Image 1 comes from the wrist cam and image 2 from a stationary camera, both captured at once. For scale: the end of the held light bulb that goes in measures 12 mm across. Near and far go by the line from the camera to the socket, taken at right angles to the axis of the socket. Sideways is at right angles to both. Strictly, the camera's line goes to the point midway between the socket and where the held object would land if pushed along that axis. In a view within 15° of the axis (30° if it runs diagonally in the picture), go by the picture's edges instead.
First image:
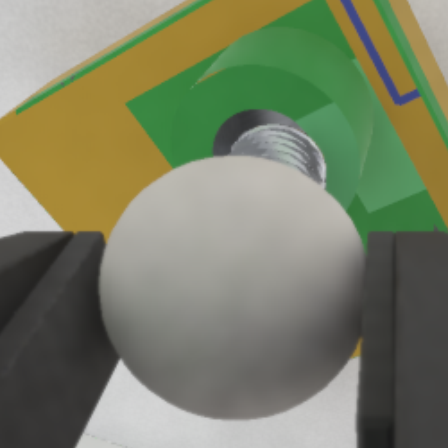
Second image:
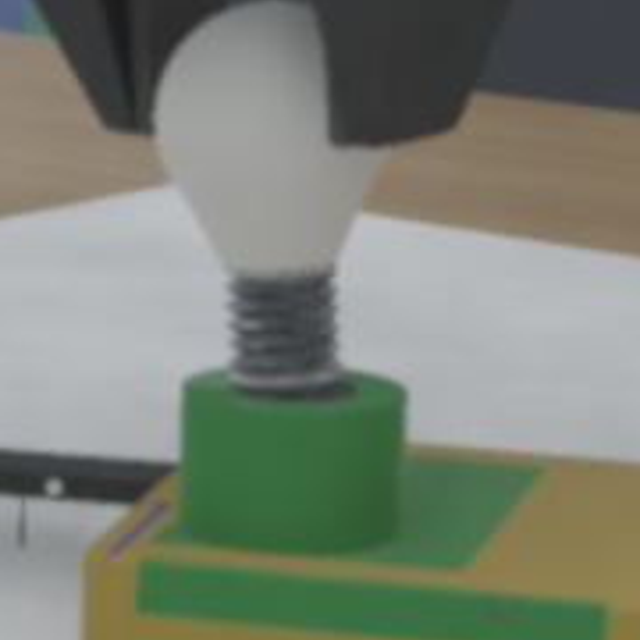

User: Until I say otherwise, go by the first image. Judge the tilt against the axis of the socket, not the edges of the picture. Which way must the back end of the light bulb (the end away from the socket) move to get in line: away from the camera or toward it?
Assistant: Away from the camera
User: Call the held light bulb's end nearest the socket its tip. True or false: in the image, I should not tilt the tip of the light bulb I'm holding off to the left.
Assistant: True
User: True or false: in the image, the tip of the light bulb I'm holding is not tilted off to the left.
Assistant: False
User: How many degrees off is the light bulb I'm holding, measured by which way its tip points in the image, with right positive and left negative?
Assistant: -3°
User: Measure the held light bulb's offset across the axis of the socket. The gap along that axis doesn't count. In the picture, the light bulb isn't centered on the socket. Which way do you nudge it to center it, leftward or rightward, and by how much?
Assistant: Leftward, 2 mm
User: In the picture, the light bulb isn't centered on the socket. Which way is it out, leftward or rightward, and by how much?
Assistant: Rightward, 2 mm
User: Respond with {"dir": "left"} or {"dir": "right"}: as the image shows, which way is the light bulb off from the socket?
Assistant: {"dir": "right"}
